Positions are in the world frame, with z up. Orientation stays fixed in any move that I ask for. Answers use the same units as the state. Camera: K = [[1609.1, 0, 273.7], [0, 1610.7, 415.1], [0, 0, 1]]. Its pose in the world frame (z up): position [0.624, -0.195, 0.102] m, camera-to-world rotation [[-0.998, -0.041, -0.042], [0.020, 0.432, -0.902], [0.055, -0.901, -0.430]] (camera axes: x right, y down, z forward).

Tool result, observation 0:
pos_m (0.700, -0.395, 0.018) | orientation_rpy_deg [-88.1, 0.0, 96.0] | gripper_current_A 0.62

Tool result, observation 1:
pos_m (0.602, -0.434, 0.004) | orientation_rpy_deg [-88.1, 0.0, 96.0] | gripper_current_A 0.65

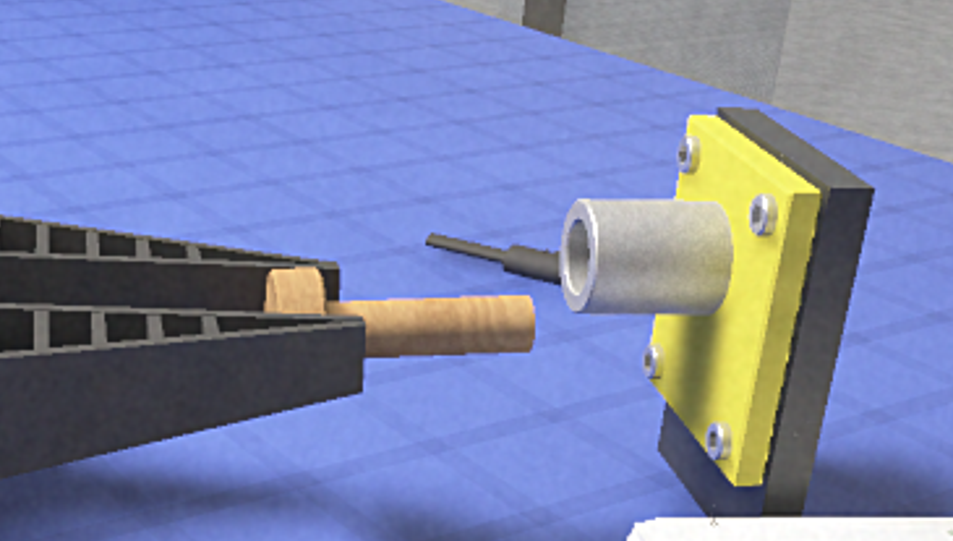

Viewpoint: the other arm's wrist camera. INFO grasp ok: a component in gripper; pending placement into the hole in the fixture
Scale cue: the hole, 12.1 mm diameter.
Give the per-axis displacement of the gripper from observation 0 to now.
(-0.098, -0.039, -0.014)

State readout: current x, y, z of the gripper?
(0.602, -0.434, 0.004)

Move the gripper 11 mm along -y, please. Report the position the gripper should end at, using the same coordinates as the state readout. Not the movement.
(0.602, -0.445, 0.004)
